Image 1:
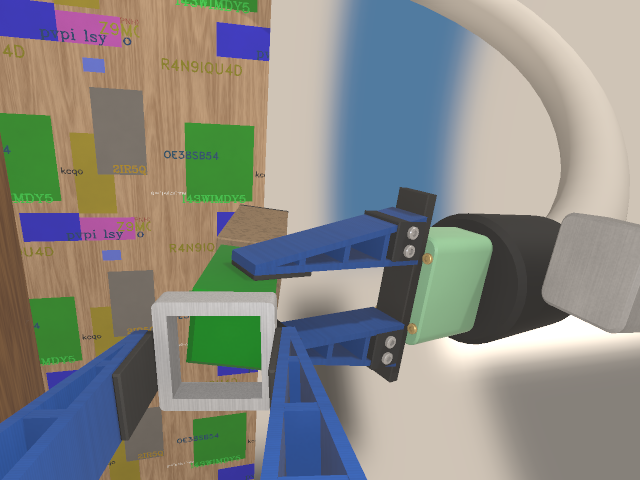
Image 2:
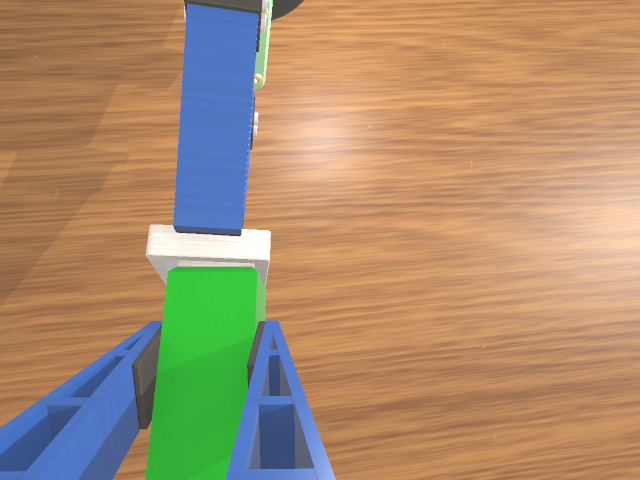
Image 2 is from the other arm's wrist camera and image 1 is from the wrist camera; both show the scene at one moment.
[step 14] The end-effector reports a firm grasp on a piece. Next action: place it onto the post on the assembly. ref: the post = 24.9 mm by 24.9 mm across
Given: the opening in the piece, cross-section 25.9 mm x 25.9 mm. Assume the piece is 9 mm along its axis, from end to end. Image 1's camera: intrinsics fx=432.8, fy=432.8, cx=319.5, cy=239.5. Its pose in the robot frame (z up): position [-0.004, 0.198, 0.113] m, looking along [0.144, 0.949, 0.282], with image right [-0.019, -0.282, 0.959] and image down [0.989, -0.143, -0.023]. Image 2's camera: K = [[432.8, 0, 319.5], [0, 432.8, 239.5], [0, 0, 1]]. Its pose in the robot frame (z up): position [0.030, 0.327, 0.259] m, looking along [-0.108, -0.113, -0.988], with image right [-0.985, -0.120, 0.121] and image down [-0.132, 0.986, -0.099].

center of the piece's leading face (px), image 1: [221, 343]
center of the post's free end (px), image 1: [229, 333]
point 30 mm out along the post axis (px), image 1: [211, 390]
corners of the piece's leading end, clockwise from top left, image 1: [161, 291], [276, 291], [278, 392], [169, 393]
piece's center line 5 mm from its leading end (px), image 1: [218, 351]
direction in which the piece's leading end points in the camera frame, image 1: [-0.03, -0.23, 0.97]
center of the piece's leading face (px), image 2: [212, 274]
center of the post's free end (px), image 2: [222, 275]
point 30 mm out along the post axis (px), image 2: [228, 186]
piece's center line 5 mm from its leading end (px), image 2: [214, 258]
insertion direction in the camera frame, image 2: [0.01, 0.95, -0.32]
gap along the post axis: 0.0008 m
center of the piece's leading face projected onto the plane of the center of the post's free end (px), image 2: [212, 276]
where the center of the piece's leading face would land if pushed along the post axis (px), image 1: [222, 342]
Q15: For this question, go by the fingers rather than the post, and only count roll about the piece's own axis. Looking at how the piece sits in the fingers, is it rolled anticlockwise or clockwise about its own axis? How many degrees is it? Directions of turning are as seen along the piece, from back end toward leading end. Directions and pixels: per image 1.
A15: 1.4° clockwise
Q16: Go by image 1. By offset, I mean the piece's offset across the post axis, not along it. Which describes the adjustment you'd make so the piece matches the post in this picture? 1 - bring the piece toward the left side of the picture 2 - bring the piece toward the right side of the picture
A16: 2
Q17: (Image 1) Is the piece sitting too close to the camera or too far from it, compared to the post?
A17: Too far
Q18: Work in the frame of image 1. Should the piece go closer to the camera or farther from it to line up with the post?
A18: Closer
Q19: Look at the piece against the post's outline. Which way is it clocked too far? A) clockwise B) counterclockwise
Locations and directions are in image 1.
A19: B
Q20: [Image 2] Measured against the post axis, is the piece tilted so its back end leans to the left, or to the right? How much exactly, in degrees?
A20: 0.4° right
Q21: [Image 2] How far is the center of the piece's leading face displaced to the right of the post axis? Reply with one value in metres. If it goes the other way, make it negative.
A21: -0.0028
